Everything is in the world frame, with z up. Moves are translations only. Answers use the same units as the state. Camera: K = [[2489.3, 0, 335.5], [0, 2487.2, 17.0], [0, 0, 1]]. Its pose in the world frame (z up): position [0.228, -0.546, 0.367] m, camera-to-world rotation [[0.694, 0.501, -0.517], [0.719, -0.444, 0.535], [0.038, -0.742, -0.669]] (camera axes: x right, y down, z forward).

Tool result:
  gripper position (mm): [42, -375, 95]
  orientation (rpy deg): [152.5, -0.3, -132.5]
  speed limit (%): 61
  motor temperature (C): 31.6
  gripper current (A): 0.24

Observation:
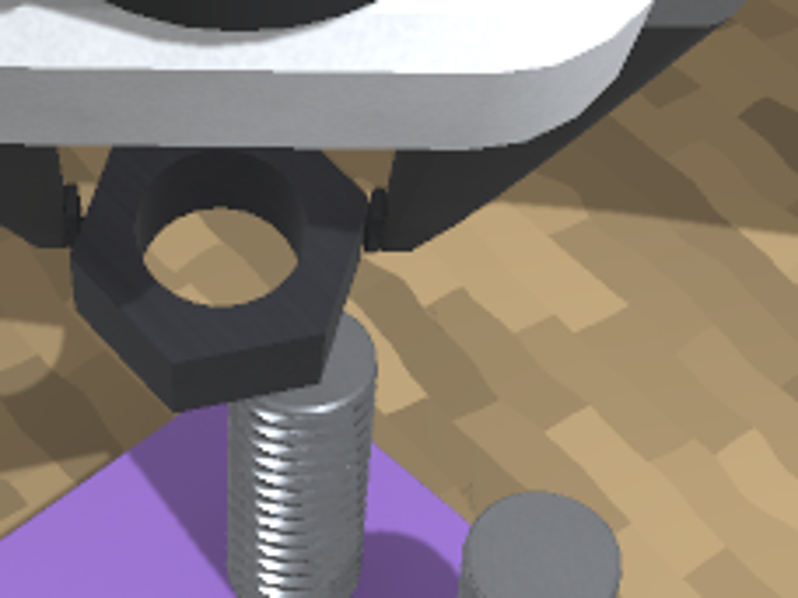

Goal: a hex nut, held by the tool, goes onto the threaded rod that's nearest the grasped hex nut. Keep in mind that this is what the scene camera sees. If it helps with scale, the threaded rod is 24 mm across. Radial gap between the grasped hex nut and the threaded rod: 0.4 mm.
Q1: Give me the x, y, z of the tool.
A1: [42, -375, 95]
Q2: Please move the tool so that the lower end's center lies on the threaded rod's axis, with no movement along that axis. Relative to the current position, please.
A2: [8, 11, 0]
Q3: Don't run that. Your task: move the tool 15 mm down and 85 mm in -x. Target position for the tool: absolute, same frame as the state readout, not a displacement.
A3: [-43, -375, 80]
